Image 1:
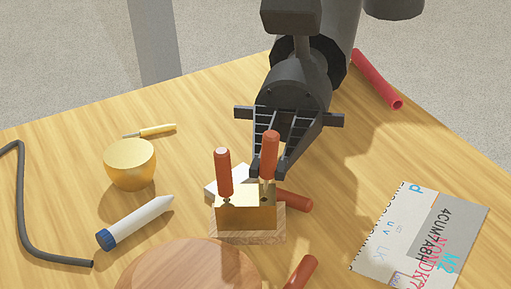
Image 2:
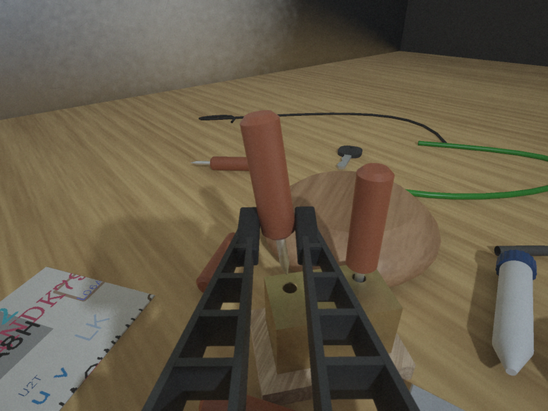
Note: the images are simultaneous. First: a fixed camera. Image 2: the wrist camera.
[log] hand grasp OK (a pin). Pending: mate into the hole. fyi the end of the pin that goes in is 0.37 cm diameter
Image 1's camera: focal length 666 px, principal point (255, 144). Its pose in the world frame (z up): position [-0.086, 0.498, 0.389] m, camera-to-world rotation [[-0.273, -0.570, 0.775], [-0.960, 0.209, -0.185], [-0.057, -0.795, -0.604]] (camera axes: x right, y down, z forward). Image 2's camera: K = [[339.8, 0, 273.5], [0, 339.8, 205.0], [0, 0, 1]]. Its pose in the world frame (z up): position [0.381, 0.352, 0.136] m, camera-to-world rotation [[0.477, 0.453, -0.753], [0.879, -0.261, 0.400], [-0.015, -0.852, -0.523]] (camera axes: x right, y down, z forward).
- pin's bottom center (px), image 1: (265, 192)
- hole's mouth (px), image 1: (263, 199)
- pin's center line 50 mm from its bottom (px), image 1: (270, 146)
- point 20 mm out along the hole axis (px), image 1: (262, 179)
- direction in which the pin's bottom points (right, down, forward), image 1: [-0.06, 0.73, 0.68]
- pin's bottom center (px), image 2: (286, 274)
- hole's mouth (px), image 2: (289, 287)
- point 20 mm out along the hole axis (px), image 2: (290, 248)
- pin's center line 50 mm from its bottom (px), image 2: (265, 153)
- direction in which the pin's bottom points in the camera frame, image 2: [0.16, 0.88, 0.45]
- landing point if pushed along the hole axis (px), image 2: (286, 287)
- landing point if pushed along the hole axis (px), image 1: (265, 199)

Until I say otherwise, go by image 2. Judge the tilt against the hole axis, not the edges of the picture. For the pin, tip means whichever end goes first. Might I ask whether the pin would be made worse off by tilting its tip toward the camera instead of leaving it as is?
Yes

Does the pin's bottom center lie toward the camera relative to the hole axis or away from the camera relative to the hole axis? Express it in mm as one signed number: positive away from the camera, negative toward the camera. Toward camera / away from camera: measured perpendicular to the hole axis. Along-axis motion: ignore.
+0.1

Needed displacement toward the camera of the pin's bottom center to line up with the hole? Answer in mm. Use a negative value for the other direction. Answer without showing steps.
+0.1

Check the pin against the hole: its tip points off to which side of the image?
Right

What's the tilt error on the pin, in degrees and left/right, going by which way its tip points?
8° right
